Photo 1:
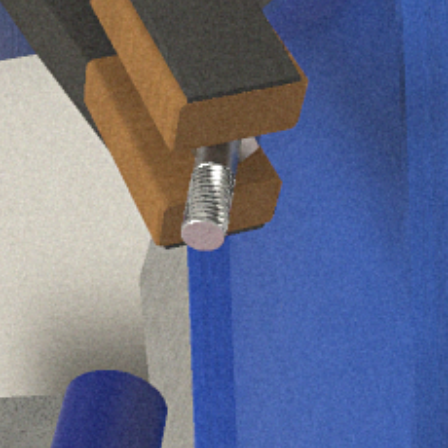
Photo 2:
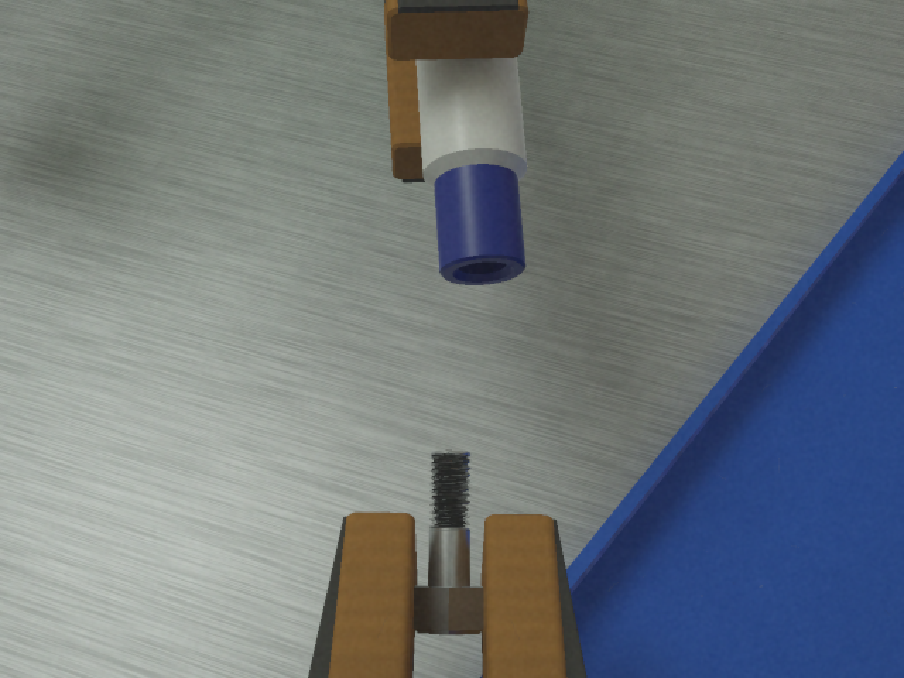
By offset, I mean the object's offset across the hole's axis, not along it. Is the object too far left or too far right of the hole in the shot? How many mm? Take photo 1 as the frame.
Right, 6.4 mm
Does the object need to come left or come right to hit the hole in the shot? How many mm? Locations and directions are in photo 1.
Left, 6.4 mm
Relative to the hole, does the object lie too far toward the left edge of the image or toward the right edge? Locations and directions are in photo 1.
It lies too far toward the right edge.
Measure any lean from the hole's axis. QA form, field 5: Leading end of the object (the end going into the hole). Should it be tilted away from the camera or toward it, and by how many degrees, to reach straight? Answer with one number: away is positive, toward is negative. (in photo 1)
-4°
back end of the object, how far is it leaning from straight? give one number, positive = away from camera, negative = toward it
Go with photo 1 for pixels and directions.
-4°
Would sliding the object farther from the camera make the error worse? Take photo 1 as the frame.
No
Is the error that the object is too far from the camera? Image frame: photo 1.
No
